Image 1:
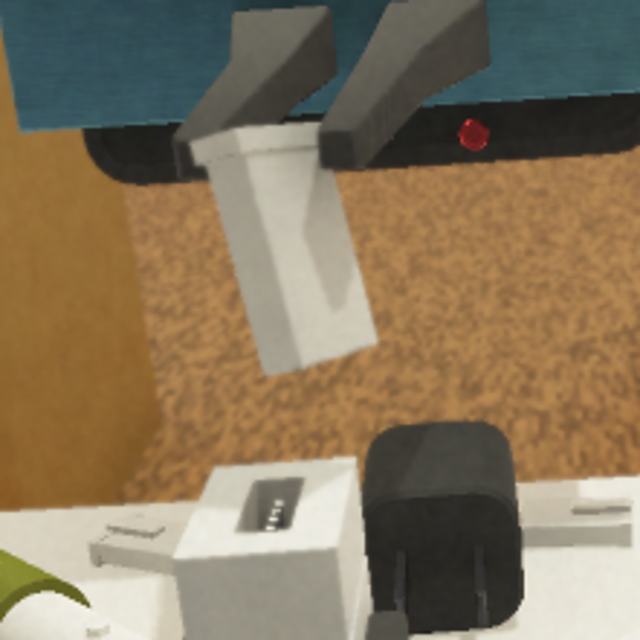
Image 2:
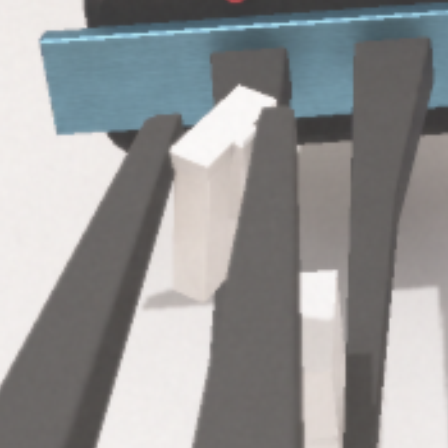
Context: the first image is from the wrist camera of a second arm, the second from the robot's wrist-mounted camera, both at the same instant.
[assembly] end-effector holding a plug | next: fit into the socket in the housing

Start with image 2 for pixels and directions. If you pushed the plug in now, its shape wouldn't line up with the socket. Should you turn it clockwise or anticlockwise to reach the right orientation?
Turn it anticlockwise.

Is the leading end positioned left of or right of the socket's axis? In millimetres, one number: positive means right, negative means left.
-6

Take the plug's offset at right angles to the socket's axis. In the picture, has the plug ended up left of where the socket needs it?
Yes

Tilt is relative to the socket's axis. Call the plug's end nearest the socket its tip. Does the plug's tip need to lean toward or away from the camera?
It needs to lean toward the camera.

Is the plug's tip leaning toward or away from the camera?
It's leaning away from the camera.

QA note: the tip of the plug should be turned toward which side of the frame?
Right

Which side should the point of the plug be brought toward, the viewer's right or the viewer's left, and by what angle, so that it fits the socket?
The viewer's right, 8°

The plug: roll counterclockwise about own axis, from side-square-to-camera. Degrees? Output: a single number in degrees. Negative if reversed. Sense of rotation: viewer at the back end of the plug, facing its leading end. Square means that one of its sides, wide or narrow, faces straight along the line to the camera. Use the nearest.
-30

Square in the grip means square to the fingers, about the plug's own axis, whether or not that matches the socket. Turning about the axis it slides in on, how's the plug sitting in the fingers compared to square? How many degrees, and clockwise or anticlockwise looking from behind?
28 degrees clockwise

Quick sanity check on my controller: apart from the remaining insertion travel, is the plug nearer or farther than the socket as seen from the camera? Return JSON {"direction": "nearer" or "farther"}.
{"direction": "nearer"}

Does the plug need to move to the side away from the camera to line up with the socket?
Yes
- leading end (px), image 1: [323, 360]
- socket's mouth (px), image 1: [271, 504]
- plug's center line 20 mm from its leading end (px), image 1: [264, 142]
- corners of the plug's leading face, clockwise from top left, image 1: [262, 377], [341, 352], [380, 343], [303, 368]
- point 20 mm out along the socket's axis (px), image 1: [242, 289]
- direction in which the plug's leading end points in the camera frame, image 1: [0.24, 0.96, 0.16]
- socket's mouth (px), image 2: [278, 322]
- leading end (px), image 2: [217, 264]
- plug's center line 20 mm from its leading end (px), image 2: [223, 131]
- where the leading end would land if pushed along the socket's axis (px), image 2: [229, 348]
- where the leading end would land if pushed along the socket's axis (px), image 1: [337, 481]
